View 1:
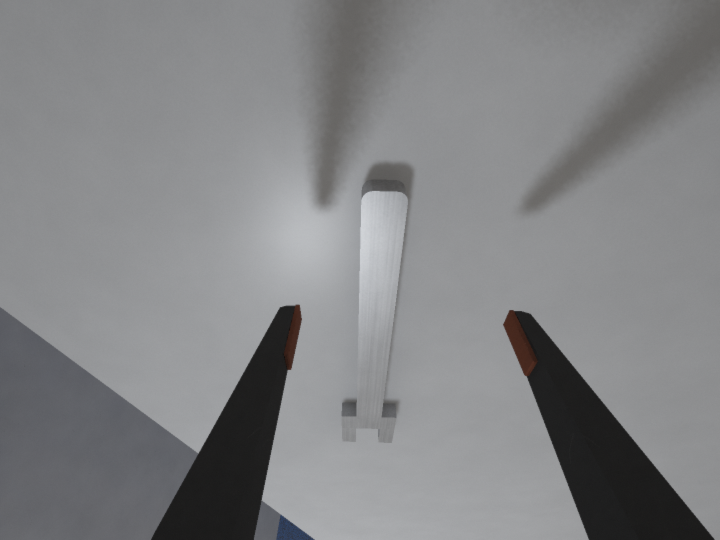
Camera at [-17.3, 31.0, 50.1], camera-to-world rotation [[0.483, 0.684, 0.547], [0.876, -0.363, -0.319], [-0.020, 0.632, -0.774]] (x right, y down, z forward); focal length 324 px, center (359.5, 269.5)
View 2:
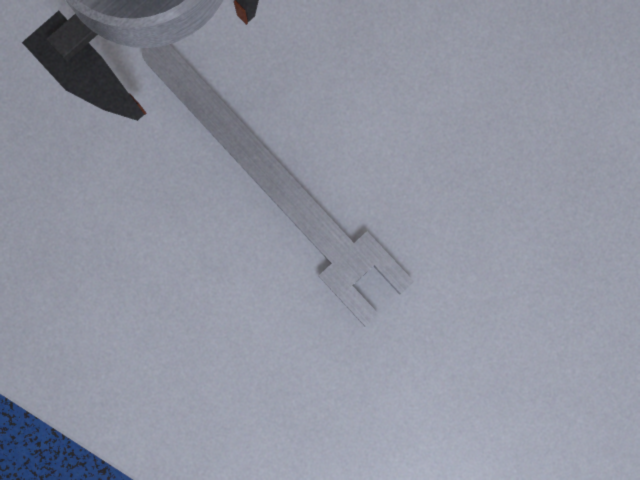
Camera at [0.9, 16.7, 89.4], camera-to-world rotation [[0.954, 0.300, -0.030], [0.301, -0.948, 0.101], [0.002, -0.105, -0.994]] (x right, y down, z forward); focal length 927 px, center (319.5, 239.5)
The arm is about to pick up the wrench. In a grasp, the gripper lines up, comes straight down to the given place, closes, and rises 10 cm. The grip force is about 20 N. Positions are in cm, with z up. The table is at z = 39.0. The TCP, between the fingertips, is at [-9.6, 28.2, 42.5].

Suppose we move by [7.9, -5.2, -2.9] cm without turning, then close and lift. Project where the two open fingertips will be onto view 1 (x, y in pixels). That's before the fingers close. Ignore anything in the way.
[314, 385] and [431, 388]

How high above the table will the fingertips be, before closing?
0.6 cm

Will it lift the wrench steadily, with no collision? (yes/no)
yes
